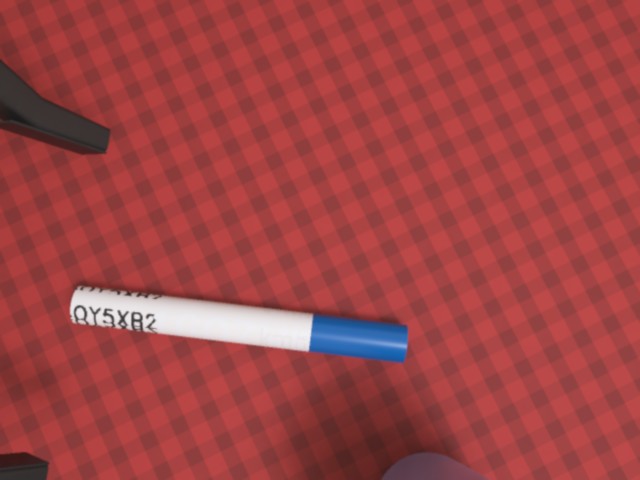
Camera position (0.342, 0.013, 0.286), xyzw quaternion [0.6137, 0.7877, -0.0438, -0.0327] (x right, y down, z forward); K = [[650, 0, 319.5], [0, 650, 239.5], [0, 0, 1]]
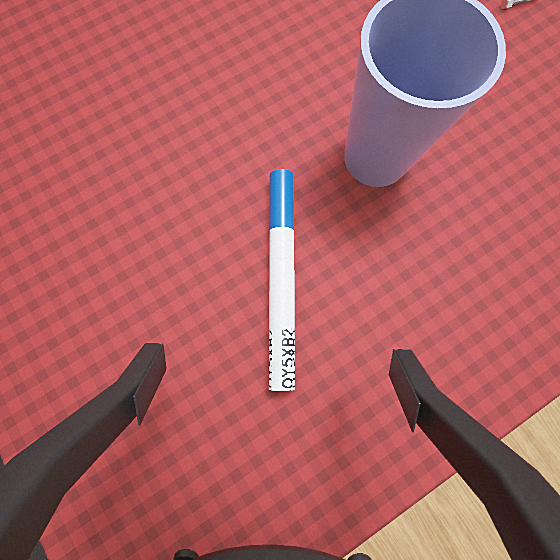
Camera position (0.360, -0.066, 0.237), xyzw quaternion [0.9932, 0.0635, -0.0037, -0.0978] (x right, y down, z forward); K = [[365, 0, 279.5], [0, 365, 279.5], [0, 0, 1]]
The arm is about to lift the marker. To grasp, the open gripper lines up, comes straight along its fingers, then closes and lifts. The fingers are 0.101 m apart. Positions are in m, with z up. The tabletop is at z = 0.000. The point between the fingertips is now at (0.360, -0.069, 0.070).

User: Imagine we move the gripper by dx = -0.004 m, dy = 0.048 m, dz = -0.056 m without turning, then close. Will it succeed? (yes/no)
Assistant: yes
